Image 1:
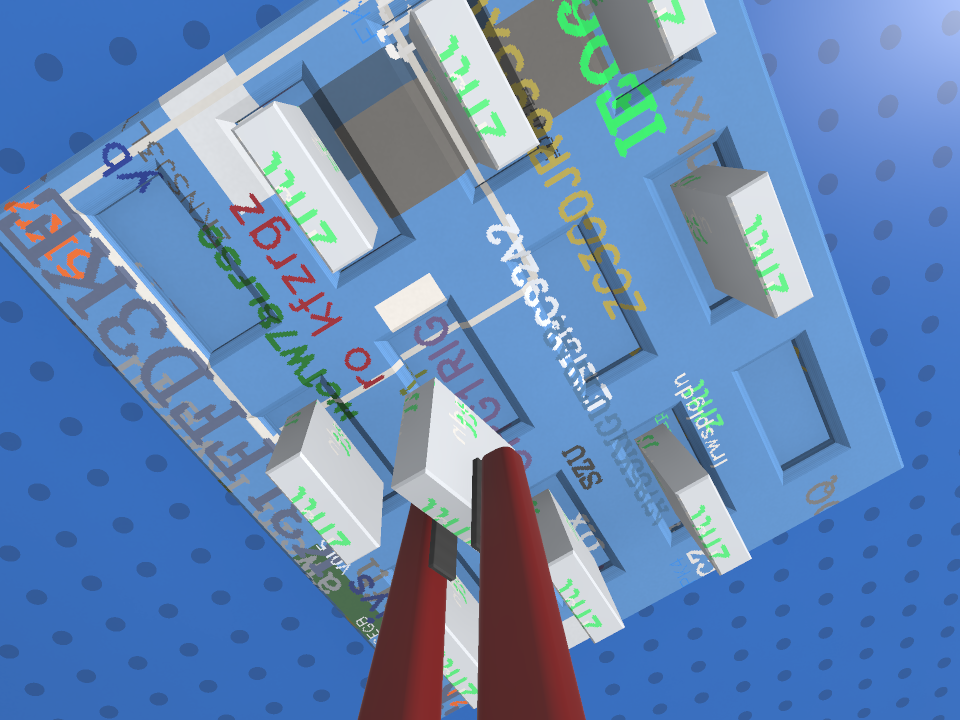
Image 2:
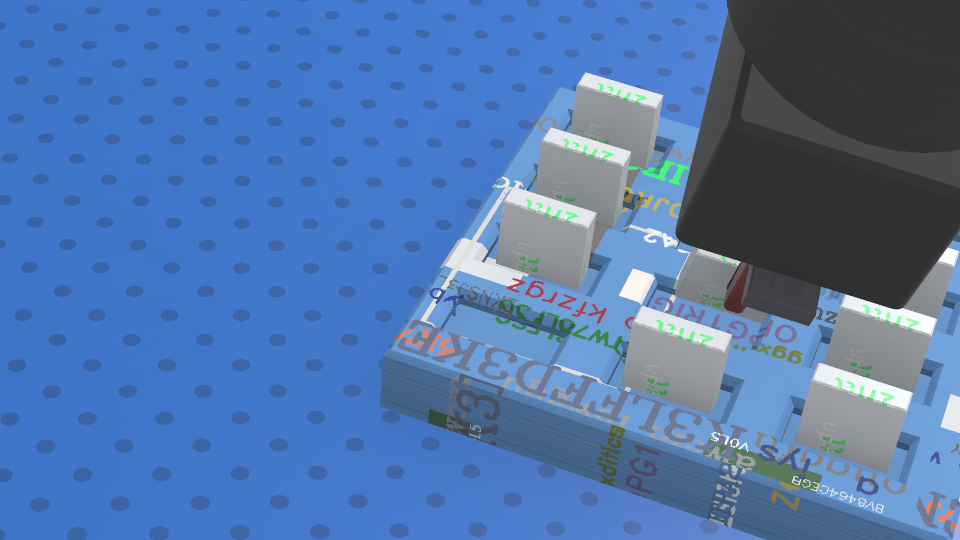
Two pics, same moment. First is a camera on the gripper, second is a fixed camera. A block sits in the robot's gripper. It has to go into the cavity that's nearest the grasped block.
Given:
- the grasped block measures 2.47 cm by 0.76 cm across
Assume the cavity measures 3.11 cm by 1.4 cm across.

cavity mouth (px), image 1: (457, 386)
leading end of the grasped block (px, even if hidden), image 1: (462, 422)
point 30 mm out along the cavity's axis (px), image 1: (473, 459)
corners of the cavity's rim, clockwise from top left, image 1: (387, 344), (447, 307), (522, 425), (467, 457)
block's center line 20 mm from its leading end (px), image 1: (458, 503)
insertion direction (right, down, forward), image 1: [-0.12, -0.35, 0.93]
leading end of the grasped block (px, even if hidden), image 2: (720, 299)
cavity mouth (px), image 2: (704, 310)
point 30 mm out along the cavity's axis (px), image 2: (722, 227)
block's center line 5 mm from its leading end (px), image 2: (725, 290)
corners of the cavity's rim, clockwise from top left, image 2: (658, 278), (765, 312), (752, 344), (643, 308)
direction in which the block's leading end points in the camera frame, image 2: [-0.17, 0.50, 0.85]
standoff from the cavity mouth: 7.6 mm
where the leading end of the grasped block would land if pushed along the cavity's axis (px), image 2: (715, 319)
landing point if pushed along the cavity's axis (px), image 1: (458, 405)
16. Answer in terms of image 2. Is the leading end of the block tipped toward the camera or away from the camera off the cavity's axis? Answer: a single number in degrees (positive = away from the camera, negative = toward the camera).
17
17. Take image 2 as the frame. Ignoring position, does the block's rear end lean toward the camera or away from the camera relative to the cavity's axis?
toward
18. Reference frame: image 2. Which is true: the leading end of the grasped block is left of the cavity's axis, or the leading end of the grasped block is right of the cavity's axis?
right
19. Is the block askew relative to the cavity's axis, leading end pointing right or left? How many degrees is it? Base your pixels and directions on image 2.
left, 9 degrees
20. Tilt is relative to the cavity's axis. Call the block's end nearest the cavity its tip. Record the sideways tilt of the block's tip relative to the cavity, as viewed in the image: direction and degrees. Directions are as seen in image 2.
Left, 9°
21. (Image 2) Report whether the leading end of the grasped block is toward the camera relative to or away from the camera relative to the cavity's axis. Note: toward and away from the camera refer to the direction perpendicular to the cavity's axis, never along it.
toward
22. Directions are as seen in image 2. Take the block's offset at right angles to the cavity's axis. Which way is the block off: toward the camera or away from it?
Toward the camera, 2.6 mm.
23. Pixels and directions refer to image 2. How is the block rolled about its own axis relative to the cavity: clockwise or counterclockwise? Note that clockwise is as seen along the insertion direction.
counterclockwise
